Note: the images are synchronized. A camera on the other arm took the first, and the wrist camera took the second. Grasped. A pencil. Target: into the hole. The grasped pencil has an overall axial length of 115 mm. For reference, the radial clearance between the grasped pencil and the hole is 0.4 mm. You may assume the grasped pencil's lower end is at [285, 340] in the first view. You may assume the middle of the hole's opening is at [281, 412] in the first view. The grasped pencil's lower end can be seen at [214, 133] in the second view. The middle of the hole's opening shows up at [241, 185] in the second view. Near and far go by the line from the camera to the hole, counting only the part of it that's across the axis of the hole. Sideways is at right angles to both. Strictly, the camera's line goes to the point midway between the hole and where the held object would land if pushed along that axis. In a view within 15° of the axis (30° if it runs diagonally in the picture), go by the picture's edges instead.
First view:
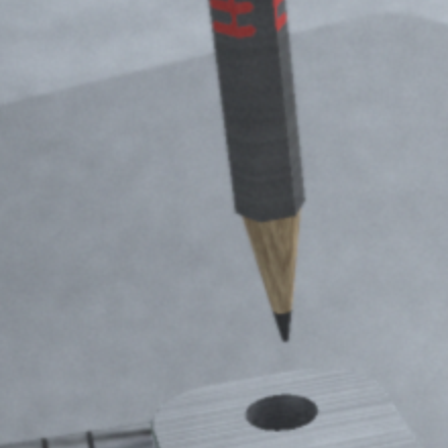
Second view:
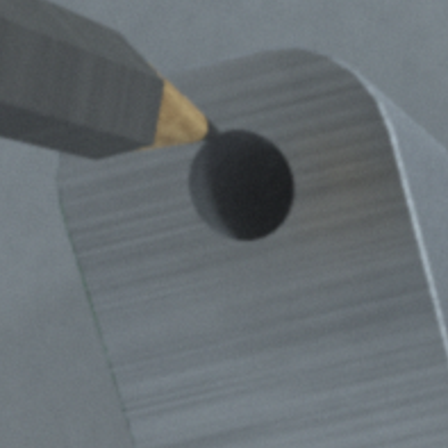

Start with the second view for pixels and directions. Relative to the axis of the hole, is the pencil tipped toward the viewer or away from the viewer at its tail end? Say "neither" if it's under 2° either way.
neither

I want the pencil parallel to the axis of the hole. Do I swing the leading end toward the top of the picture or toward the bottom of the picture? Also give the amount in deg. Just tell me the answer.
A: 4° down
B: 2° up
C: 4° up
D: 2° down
A

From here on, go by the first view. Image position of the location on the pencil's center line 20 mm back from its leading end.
[269, 197]

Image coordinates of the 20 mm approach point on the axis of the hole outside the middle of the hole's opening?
[271, 270]

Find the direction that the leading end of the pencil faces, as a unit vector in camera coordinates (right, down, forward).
[0.02, 0.85, 0.53]

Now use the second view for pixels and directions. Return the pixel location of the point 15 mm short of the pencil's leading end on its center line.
[131, 105]

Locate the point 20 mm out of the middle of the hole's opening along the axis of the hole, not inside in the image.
[149, 144]

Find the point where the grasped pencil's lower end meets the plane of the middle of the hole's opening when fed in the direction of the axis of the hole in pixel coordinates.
[251, 152]

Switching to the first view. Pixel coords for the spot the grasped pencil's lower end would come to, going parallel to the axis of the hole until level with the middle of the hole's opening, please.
[289, 401]

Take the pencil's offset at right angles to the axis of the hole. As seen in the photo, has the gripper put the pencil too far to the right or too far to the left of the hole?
It has put it too far to the right.
